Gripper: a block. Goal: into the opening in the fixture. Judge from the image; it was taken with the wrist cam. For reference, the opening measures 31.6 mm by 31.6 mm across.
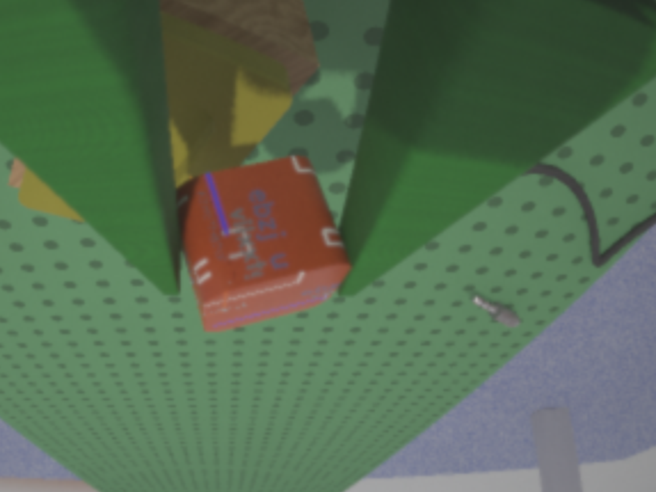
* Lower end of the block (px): [240, 199]
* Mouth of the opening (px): [134, 140]
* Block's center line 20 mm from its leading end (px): [268, 285]
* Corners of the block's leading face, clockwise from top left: [170, 181], [316, 151], [293, 215], [178, 242]
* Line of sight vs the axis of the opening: 43°
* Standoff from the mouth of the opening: 18 mm
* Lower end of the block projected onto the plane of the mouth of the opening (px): [238, 142]

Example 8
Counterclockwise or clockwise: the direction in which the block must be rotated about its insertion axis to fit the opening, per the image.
clockwise

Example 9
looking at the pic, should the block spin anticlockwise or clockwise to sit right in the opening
clockwise

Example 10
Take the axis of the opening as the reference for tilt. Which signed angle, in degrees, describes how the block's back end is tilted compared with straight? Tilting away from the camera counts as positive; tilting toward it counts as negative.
+12°

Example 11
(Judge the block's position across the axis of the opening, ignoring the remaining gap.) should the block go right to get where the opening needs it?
no

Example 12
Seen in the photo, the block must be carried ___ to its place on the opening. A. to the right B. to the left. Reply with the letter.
B

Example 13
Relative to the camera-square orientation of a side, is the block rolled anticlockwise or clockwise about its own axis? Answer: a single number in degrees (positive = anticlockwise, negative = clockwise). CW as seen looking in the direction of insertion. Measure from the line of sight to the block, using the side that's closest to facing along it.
-12

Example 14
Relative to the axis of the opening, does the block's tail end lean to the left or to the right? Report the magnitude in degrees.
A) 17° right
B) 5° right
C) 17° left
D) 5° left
A

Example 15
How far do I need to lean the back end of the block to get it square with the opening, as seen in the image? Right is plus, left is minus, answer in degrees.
-17°
